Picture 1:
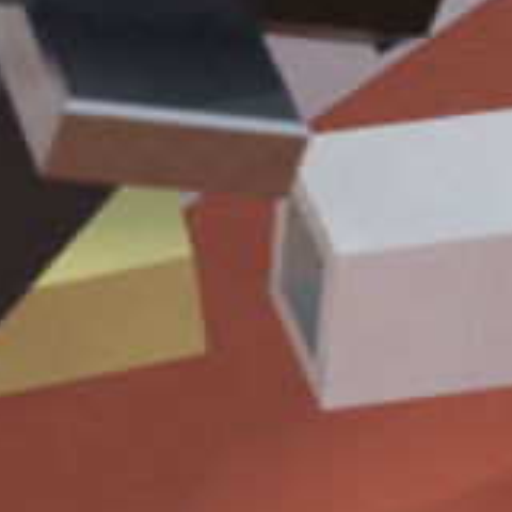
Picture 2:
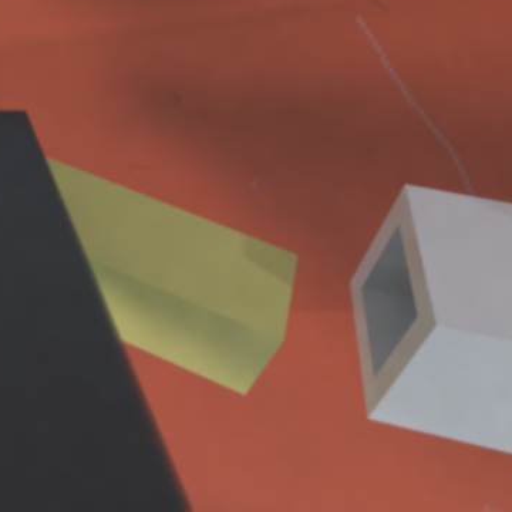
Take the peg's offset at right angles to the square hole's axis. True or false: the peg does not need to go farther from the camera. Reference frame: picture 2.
False

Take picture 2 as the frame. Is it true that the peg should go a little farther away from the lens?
Yes

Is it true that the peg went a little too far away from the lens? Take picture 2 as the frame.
No

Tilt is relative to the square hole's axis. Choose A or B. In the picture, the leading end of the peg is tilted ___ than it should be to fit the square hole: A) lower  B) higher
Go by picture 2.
A

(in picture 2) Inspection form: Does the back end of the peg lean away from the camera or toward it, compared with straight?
The back end leans 1.9° away from the camera.

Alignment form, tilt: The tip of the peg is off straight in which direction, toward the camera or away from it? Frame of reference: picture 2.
The tip is off straight by 1.9° toward the camera.

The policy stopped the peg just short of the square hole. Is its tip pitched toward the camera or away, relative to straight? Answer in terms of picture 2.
Its tip is pitched toward the camera.

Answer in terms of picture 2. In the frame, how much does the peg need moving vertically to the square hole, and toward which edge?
4.8 mm, toward the top edge
